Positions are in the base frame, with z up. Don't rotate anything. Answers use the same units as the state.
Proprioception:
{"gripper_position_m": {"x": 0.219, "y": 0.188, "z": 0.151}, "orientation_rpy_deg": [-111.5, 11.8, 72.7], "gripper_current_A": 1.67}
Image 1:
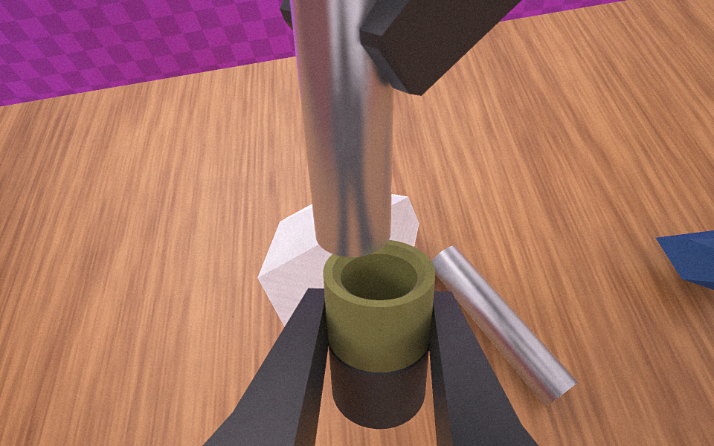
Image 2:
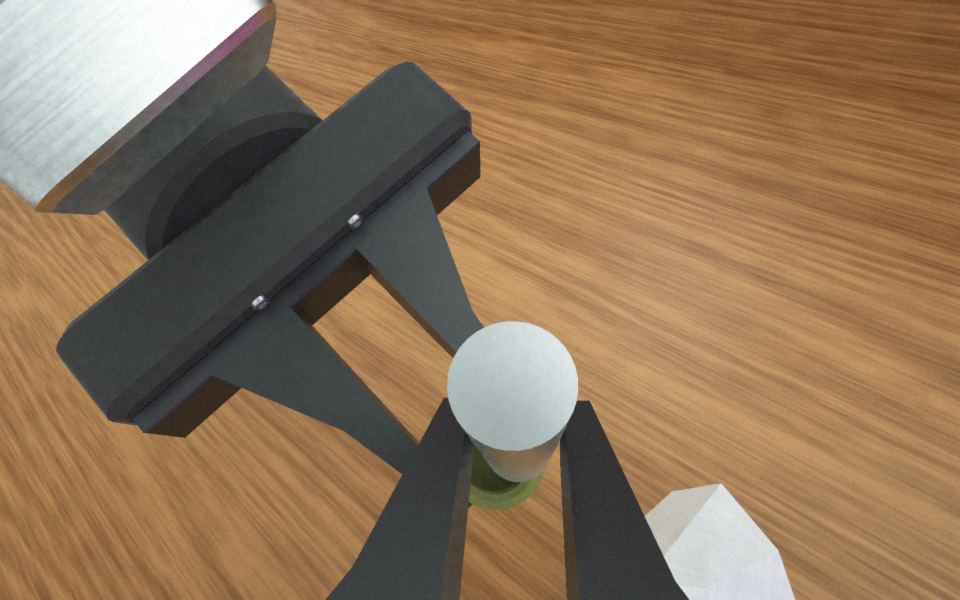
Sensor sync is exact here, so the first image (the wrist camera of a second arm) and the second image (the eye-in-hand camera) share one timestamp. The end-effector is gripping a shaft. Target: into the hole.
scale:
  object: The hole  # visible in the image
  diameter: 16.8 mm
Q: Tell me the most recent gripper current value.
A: 1.67 A
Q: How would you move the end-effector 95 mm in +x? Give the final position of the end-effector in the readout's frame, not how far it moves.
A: {"x": 0.314, "y": 0.188, "z": 0.151}
